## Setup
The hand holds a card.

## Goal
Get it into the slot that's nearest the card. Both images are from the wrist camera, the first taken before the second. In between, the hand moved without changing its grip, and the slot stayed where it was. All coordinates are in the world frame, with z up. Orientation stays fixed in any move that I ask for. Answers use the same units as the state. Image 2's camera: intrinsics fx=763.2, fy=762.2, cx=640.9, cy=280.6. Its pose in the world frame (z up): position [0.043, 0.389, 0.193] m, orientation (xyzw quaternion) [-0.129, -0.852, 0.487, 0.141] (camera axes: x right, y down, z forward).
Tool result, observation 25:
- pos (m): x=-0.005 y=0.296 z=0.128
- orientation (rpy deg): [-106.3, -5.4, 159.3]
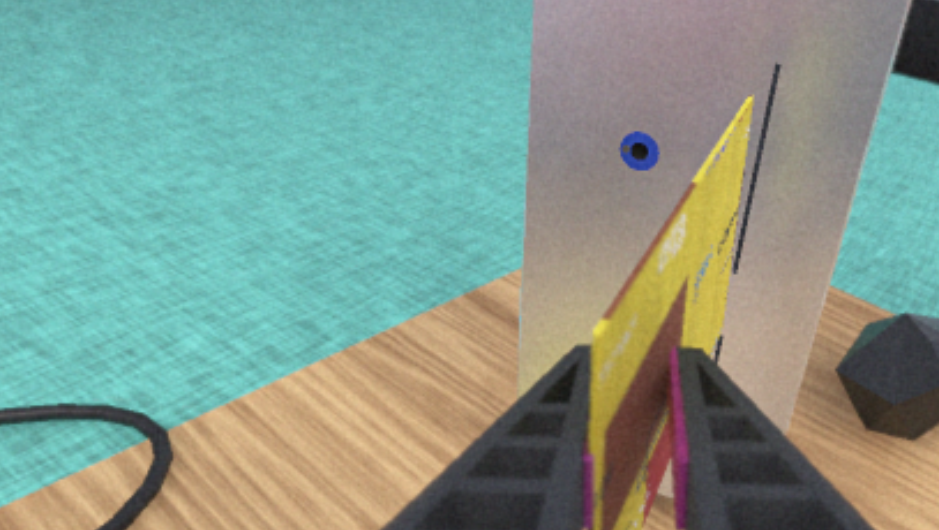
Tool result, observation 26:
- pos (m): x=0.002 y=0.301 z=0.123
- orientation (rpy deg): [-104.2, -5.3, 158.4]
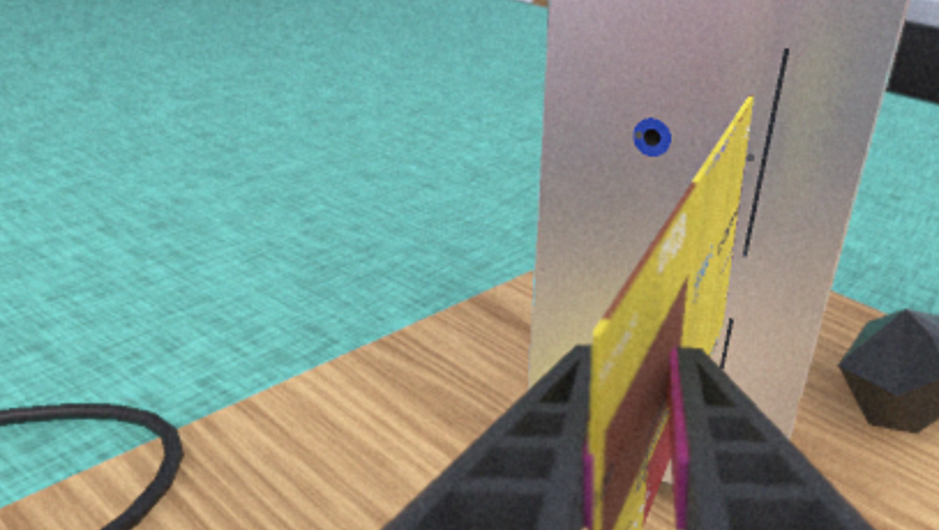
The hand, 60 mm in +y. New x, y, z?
x=0.002 y=0.361 z=0.123
